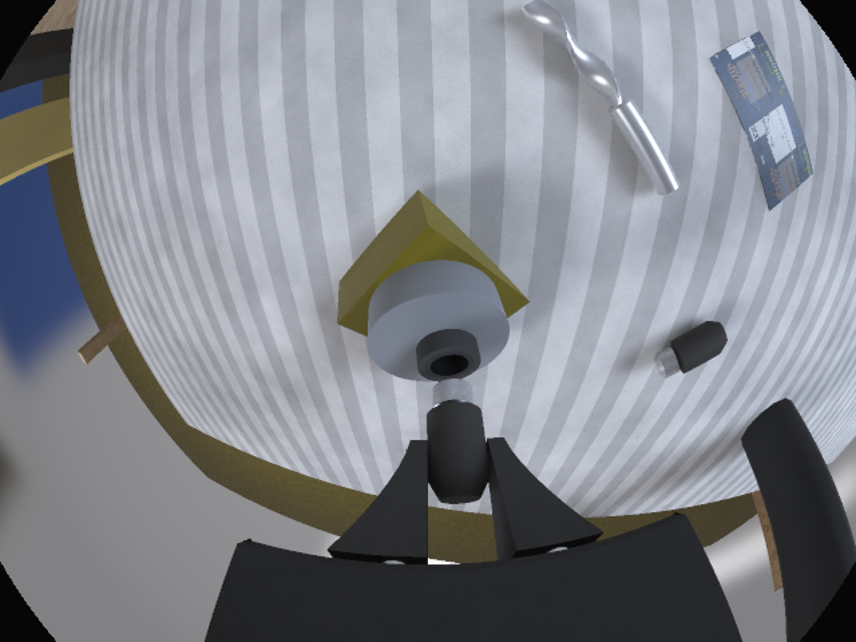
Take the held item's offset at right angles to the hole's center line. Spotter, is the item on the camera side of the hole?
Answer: Yes
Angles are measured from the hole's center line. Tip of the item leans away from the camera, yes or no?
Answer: Yes
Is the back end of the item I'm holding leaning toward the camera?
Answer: Yes.
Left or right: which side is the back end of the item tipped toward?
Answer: Left
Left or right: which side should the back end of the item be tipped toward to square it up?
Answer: Right
